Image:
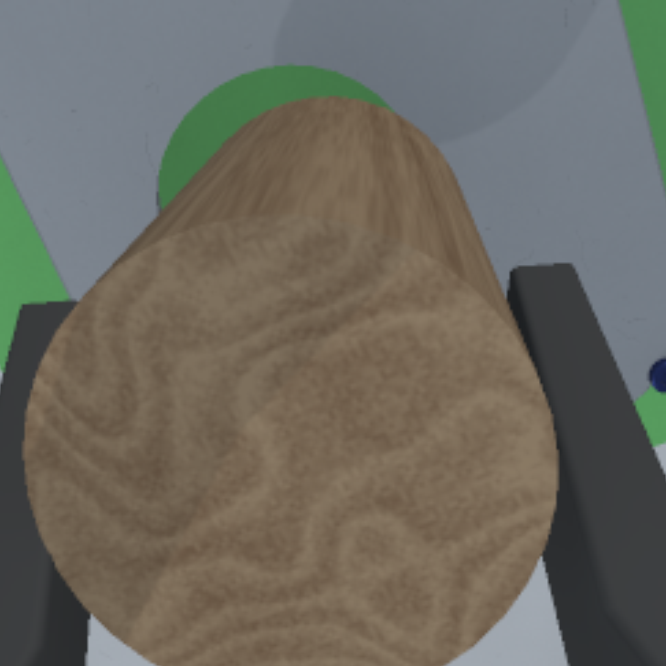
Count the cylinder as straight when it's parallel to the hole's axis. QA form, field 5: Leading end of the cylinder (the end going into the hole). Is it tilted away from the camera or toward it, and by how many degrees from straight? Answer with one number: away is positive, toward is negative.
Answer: 8°
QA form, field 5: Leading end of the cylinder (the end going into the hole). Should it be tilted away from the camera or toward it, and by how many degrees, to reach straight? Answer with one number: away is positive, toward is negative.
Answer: -8°
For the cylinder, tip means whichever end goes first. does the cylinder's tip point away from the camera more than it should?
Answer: yes
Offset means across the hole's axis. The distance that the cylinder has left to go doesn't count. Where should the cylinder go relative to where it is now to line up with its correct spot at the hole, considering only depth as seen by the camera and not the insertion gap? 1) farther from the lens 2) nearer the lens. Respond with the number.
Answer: 2
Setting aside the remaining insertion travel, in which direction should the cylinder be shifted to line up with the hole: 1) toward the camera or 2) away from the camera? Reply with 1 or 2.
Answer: 1
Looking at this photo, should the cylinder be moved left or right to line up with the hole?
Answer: It should be moved left.
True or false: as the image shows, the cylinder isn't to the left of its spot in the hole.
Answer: True
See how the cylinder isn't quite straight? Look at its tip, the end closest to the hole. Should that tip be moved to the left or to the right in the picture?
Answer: Left
